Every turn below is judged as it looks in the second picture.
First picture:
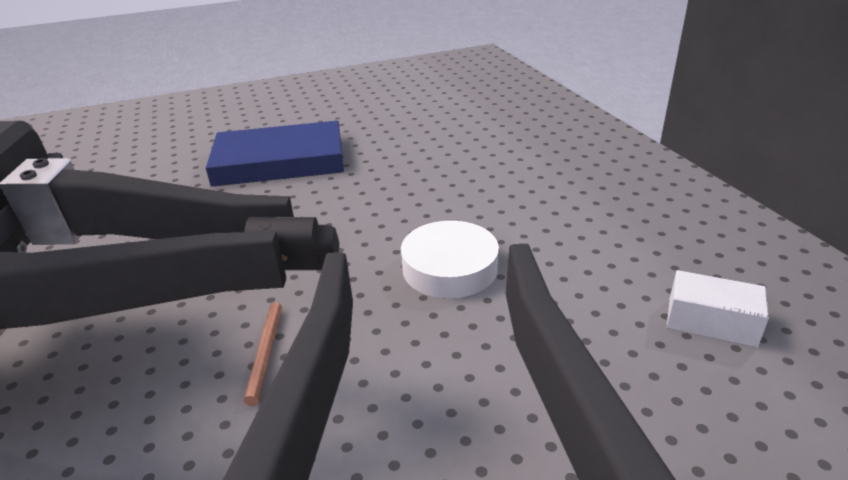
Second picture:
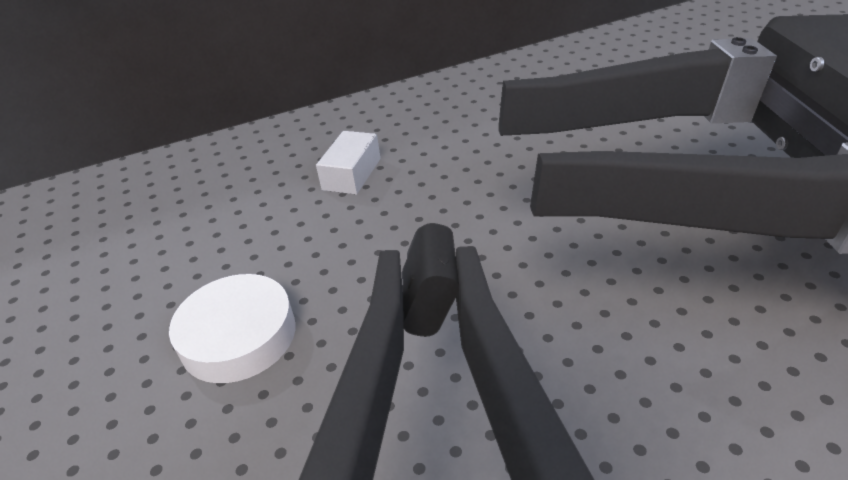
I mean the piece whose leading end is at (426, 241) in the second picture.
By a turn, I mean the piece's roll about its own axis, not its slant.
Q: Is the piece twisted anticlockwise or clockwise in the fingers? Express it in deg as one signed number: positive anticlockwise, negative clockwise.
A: -20
